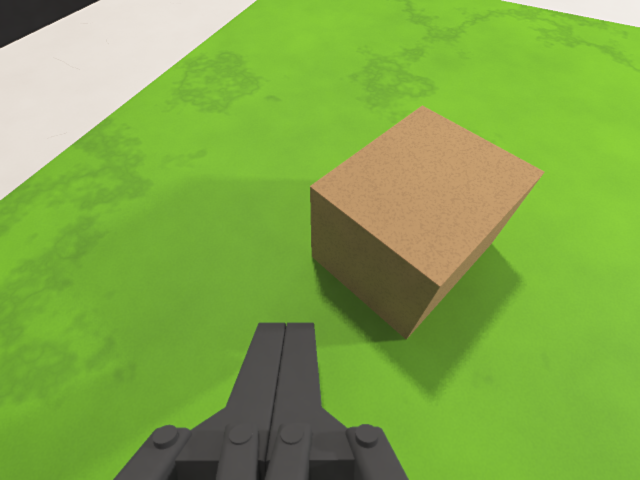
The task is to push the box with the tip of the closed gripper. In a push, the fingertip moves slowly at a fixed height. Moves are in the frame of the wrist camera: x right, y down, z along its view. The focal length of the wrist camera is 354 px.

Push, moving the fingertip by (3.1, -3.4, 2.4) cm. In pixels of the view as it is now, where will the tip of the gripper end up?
(369, 234)

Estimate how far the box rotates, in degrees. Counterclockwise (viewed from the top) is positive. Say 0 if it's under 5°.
-11
